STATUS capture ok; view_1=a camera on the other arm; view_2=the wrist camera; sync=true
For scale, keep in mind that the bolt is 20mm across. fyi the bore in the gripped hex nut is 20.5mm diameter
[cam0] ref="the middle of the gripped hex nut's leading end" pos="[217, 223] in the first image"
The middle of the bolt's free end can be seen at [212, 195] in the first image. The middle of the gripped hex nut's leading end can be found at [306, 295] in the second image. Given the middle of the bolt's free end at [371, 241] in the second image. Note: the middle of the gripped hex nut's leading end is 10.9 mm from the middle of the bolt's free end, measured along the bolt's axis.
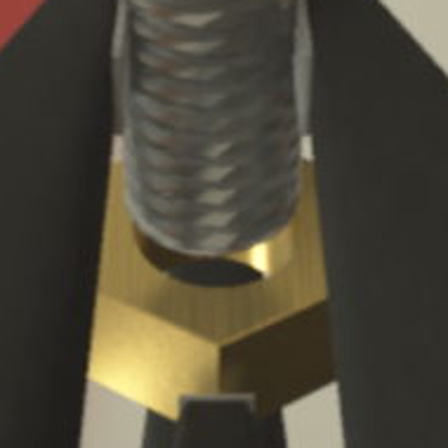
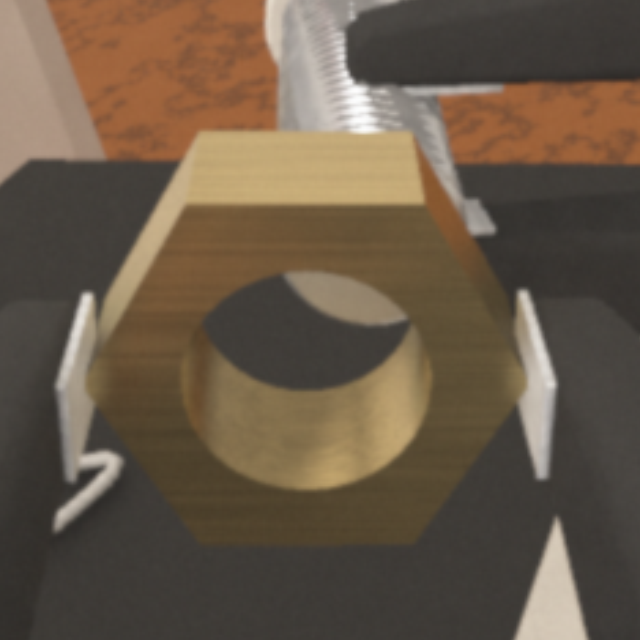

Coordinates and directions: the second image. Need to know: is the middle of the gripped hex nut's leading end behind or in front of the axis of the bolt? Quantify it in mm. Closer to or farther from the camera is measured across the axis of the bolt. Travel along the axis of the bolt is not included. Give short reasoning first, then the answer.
The second image: leading end at [306, 295], bolt at [371, 241]
The first image: leading end at [217, 223], bolt at [212, 195]
Let g be the gap along the axis, d the offset away from the second image's camera, and s the offset to the right in the second image
s ≈ -6.5 mm
In the second image it looks 4.3 mm out along the axis: 0.41 g + 0.91 d + 0.05 s = 4.3
In the first image it looks 3.4 mm out along the axis: 0.72 g + 0.04 d + 0.69 s = 3.4
Solving: g = 10.9 mm, d = 0.2 mm
Answer: 0.2 mm behind

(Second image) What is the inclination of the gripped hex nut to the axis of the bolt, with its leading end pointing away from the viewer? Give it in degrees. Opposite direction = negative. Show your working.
Leading end at [306, 295]
10 mm back along its center line: [306, 345]
If it were straight, that would be at [307, 345]
The difference has a component of 0.4 px toward the viewer
At about 10.23 px/mm, that's 0.4 / 10.23 = 0.0 mm
Its rear end leans asin(0.0 / 10) = 0° that way
Answer: 0

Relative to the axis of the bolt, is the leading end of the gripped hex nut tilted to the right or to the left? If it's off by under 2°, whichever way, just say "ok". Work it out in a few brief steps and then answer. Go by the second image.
Leading end at [306, 295]
10 mm back along its center line: [306, 345]
If it were straight, that would be at [307, 345]
The difference has a component of 0.7 px to the left
At about 11.56 px/mm, that's 0.7 / 11.56 = 0.1 mm
Its rear end leans asin(0.1 / 10) = 1° that way, so its leading end points to the right
Answer: ok

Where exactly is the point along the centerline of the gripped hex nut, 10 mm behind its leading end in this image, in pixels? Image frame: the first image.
[216, 280]

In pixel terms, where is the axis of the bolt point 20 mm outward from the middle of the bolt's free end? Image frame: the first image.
[212, 315]

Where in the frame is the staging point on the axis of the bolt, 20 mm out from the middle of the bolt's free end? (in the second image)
[381, 334]

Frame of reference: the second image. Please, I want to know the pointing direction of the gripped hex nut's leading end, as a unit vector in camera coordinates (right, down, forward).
[-0.01, -0.46, 0.89]

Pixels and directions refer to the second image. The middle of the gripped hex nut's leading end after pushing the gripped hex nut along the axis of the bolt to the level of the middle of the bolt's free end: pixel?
[306, 247]

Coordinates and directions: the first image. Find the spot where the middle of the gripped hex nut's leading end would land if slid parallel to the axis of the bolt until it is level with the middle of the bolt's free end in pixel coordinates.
[217, 155]

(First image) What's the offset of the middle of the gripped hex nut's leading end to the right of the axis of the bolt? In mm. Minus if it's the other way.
0.6
